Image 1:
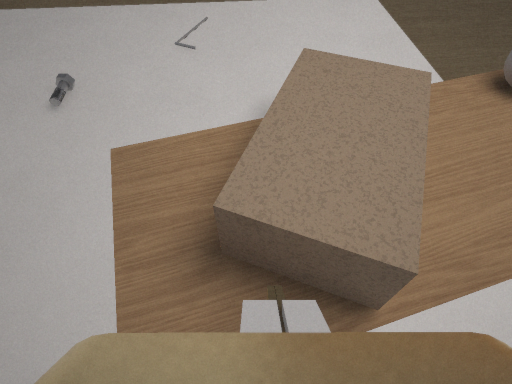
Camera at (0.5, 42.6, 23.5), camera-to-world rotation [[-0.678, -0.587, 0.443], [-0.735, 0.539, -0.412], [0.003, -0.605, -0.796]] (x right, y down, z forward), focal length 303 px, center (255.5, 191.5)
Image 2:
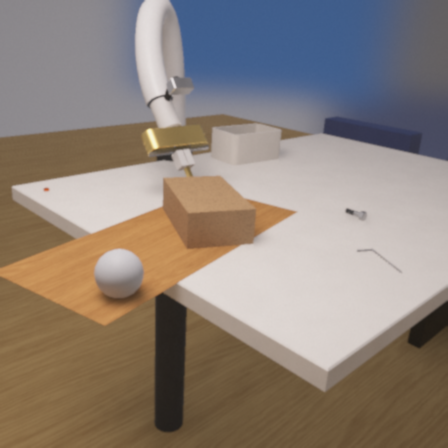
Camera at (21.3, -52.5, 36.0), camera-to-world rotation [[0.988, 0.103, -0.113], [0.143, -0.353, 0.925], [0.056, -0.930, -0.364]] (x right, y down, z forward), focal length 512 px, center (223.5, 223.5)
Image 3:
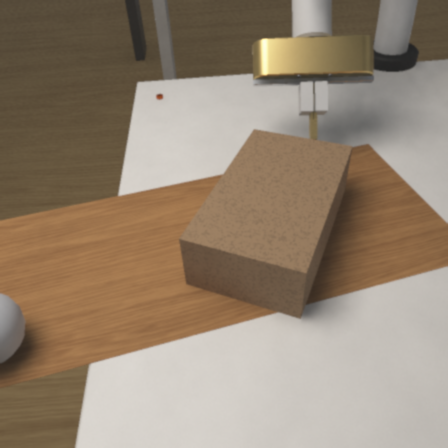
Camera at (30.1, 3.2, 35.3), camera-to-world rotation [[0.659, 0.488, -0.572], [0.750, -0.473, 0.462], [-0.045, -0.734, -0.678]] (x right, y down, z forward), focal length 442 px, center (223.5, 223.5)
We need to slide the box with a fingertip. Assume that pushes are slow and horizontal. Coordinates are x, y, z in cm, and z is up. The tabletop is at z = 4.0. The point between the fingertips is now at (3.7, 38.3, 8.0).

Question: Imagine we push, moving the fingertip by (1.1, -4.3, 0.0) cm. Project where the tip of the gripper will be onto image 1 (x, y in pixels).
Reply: (312, 231)

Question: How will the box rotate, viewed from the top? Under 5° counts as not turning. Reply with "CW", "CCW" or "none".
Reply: none

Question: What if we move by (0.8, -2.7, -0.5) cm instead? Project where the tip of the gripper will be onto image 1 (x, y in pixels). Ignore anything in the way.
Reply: (298, 254)

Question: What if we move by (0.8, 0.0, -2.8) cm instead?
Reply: (262, 300)

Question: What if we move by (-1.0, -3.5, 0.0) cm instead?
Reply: (332, 264)

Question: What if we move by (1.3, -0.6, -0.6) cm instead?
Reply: (264, 274)
